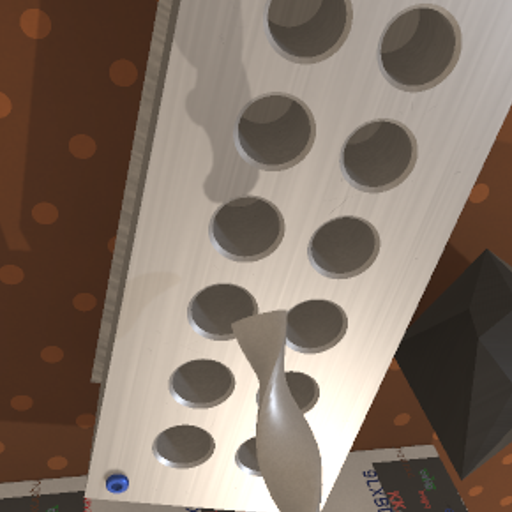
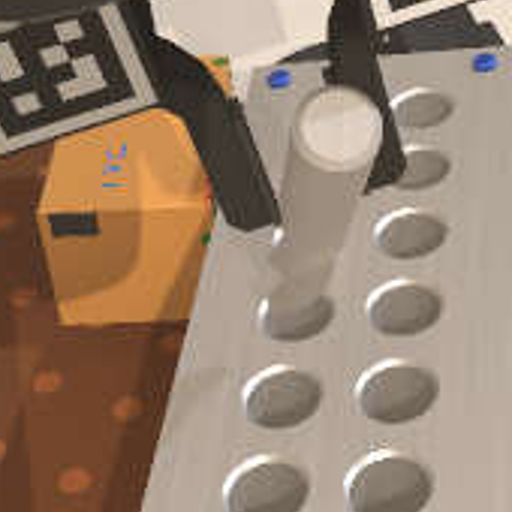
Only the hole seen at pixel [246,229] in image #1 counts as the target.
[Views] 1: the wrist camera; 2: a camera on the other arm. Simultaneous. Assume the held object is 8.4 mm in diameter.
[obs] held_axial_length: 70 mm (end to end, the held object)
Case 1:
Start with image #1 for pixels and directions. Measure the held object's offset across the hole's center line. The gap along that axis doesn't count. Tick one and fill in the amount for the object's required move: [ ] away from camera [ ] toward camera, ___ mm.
Toward camera, 8.0 mm
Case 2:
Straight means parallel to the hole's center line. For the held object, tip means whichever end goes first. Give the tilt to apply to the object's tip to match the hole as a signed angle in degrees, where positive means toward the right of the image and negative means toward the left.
+3°
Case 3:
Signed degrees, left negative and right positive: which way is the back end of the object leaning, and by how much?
+3°
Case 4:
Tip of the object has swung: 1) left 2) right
1
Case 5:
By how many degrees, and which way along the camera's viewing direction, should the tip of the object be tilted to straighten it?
37° away from the camera
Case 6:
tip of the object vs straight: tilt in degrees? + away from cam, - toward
-37°
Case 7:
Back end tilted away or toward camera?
away
